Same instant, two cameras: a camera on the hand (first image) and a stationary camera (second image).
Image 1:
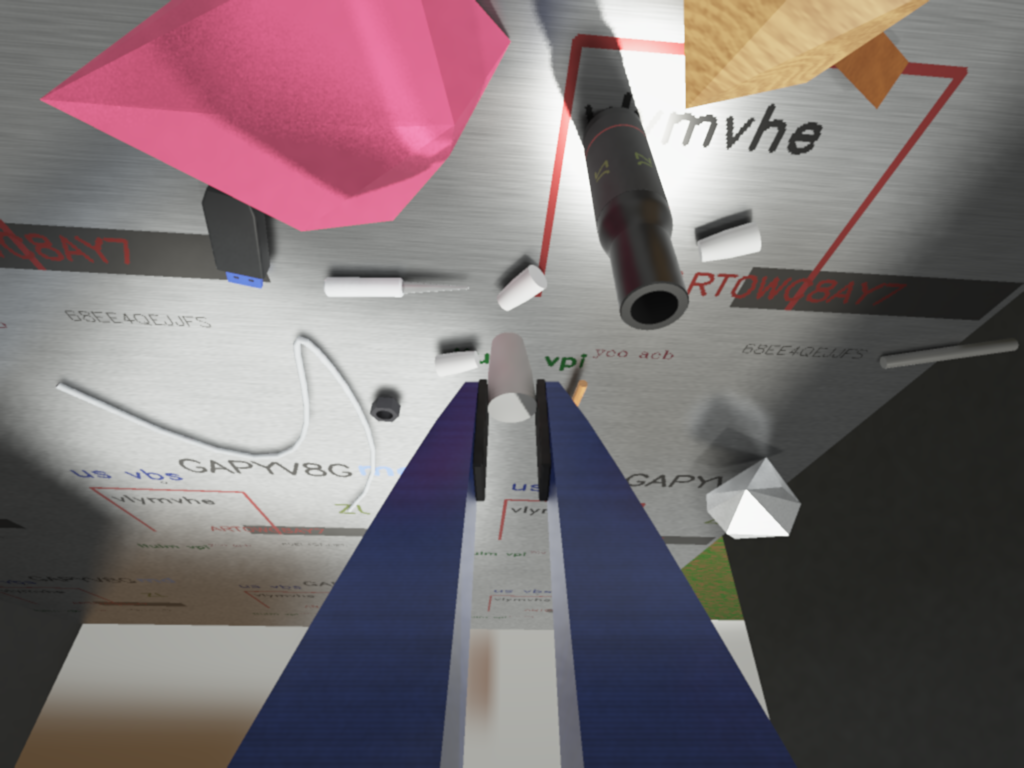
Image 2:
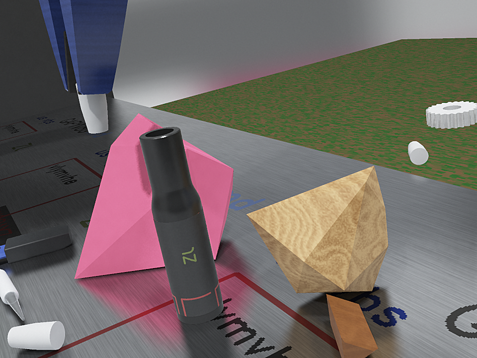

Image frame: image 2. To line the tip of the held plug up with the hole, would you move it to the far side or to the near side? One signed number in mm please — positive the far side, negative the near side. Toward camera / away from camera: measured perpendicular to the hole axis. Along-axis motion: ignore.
-30.9
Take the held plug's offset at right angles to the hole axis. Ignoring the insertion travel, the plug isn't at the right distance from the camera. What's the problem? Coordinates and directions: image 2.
It's too far from the camera.
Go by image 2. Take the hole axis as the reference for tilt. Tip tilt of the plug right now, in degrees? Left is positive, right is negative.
+4°
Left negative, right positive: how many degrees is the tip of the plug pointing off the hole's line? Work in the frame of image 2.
-4°
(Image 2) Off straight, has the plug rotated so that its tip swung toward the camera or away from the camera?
Away from the camera
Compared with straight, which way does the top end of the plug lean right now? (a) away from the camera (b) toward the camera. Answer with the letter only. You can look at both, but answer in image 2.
b
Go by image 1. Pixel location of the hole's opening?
(654, 308)
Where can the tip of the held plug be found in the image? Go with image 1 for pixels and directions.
(507, 343)
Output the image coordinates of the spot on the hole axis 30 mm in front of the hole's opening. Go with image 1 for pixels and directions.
(678, 405)
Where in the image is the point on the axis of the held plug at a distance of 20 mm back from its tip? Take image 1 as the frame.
(512, 400)
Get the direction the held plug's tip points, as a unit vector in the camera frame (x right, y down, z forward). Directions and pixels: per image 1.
[-0.06, -0.77, 0.64]
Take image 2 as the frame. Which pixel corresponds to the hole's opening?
(159, 132)
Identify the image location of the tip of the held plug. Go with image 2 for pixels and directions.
(98, 130)
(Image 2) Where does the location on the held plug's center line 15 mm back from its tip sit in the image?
(92, 98)
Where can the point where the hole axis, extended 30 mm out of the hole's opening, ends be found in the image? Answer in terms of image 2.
(142, 60)
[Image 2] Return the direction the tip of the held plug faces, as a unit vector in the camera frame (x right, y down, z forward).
[0.10, 0.94, 0.33]
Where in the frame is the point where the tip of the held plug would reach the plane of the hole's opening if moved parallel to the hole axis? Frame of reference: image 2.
(98, 131)
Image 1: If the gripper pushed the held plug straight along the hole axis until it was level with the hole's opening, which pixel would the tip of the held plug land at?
(507, 342)
